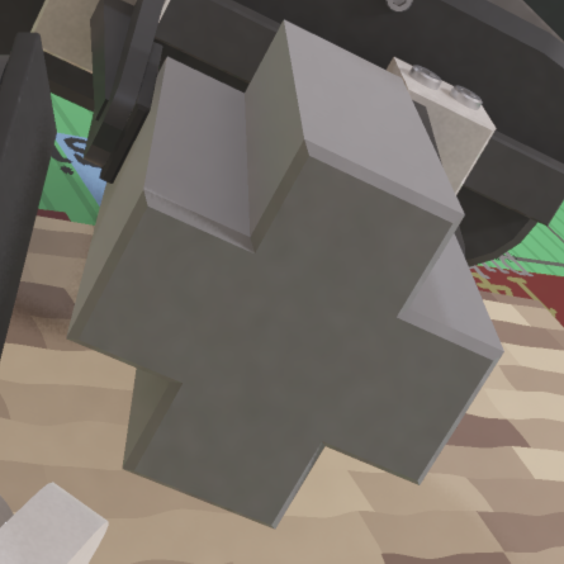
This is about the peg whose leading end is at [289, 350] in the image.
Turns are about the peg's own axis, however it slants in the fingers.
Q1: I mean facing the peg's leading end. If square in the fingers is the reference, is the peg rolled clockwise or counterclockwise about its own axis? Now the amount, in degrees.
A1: 0 deg
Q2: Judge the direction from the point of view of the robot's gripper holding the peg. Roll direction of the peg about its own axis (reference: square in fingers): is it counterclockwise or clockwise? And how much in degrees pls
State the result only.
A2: 0 deg
